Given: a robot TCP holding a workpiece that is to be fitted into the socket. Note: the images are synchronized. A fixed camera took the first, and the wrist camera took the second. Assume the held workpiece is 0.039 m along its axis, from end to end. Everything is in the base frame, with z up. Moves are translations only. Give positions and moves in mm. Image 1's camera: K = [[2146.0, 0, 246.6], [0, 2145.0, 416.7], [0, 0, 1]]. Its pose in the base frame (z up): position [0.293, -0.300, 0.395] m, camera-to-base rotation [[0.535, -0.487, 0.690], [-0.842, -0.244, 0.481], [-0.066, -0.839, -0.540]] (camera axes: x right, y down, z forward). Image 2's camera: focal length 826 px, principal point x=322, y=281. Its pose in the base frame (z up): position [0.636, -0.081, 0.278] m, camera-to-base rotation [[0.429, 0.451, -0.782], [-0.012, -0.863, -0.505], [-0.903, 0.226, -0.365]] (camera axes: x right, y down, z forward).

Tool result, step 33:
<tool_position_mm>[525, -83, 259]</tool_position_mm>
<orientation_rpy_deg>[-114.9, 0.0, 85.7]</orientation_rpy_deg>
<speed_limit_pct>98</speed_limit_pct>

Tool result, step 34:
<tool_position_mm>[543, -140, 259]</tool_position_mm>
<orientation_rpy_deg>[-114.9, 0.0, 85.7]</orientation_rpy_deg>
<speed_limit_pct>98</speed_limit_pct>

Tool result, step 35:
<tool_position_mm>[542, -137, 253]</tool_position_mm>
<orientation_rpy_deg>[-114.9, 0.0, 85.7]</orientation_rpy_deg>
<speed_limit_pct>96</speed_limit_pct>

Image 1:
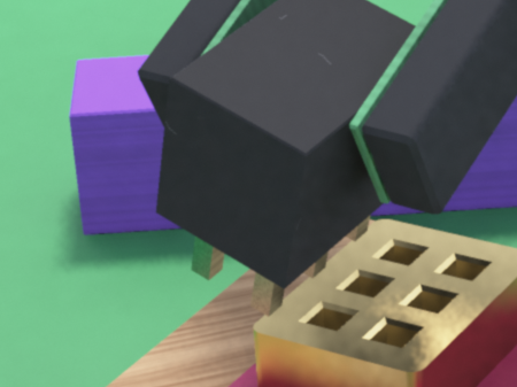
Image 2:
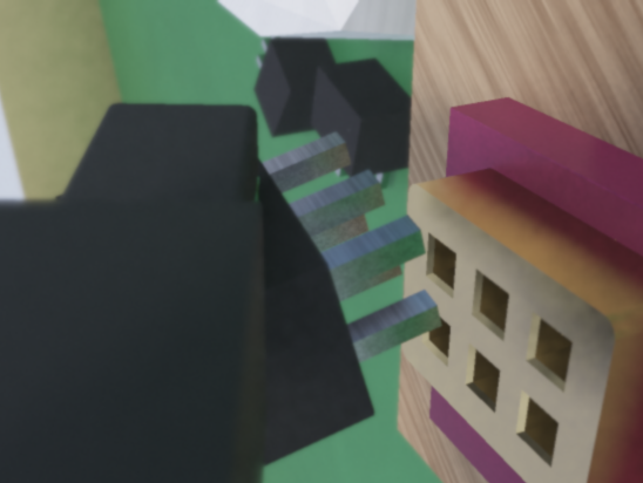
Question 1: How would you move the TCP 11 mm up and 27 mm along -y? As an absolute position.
[542, -164, 264]
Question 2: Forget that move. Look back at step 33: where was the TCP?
[525, -83, 259]
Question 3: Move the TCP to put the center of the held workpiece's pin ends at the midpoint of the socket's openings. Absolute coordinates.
[553, -152, 243]
